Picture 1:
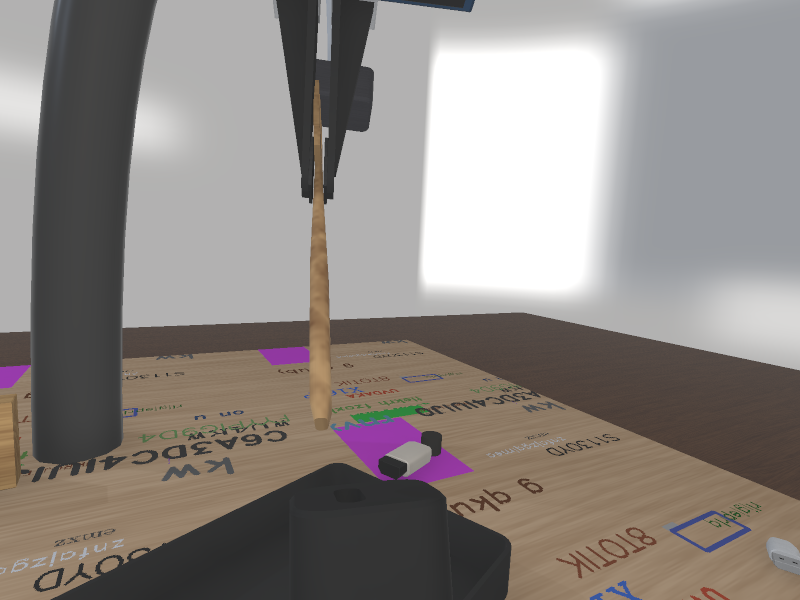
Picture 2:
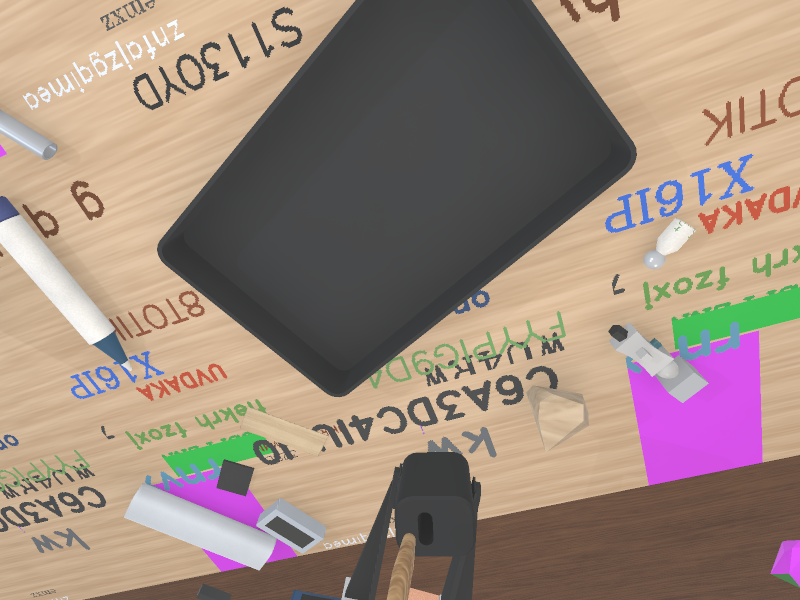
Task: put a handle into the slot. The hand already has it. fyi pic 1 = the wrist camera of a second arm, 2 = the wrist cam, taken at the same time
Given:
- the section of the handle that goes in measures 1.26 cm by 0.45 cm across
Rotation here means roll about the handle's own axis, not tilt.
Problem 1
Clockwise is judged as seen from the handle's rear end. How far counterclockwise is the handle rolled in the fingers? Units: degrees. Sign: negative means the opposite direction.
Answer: -3
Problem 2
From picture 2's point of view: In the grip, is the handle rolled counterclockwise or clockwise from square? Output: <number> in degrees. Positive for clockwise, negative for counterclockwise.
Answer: 3
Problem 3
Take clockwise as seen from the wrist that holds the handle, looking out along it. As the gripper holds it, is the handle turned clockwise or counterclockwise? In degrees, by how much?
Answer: Clockwise, 3°
